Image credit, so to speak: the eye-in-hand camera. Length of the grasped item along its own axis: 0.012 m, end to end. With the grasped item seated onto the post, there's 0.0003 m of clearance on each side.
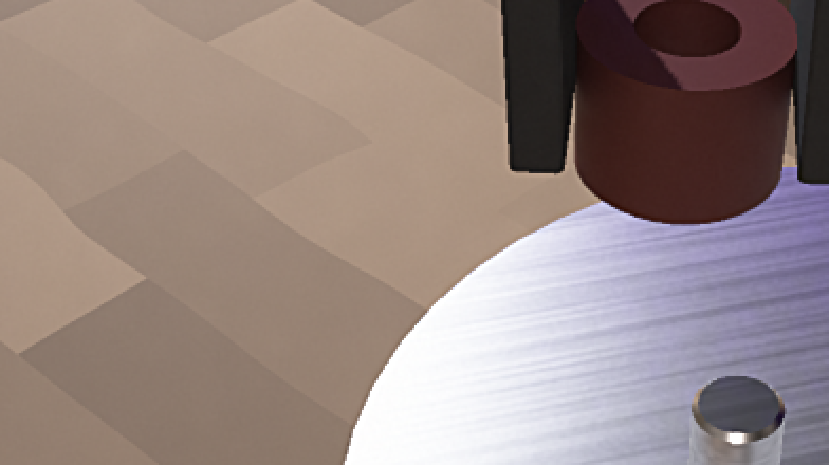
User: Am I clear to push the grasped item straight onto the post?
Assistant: No. Shift the grasped item 6 mm right and 12 mm to the near side. Then slide it straight on.

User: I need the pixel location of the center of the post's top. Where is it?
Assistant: (738, 404)

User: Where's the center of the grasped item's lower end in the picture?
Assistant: (678, 162)

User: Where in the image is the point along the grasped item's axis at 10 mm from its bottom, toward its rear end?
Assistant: (686, 55)

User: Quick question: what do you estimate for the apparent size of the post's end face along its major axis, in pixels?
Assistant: 81

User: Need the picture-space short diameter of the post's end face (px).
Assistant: 58

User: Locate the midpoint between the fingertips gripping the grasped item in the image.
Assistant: (684, 92)

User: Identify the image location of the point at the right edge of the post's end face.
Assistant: (779, 406)

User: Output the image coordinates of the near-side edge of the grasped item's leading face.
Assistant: (672, 227)

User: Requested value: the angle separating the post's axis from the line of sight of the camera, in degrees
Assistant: 45

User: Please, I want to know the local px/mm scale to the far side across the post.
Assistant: 8.9

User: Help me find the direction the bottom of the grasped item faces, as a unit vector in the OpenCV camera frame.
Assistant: [-0.08, 0.75, 0.66]

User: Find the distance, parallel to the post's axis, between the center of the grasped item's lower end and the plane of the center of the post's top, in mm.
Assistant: 15 mm

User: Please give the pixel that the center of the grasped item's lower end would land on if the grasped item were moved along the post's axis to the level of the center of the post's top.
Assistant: (673, 304)

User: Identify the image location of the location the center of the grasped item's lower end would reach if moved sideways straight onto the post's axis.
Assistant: (750, 259)

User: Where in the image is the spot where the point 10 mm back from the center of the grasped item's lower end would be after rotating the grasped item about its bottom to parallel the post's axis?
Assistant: (682, 55)
